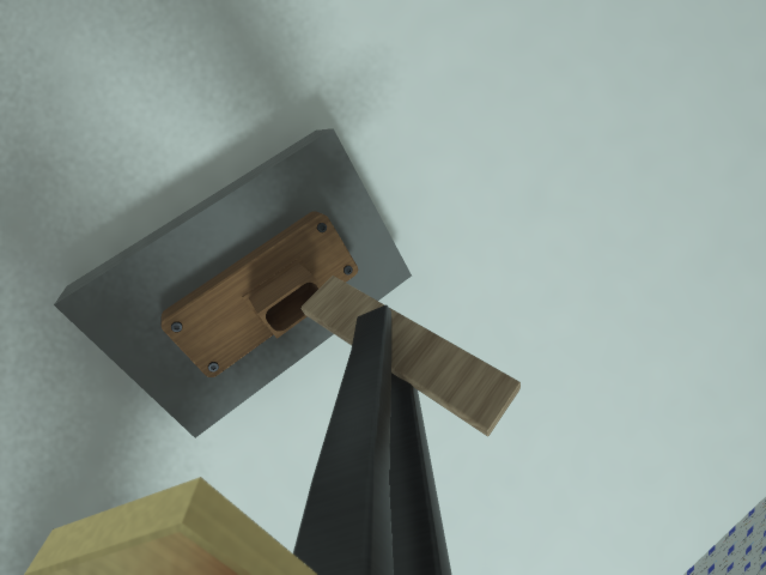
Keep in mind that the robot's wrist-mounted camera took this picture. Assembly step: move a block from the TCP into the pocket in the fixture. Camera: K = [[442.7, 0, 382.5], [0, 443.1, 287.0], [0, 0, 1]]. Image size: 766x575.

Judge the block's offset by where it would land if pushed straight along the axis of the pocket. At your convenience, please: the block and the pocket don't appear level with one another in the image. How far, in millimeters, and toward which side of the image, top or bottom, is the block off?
Toward the top, 7.4 mm

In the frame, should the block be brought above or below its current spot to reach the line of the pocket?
Below

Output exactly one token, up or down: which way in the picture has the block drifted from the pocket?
up

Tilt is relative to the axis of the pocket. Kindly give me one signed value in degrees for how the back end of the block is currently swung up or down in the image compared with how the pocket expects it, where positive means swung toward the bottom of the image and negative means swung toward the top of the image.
+13°

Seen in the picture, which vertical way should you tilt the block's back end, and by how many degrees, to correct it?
Up, 13°

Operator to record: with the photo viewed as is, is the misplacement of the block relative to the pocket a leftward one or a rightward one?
Rightward

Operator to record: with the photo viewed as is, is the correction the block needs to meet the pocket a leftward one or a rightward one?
Leftward

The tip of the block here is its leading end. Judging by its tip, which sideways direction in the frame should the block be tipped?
Right
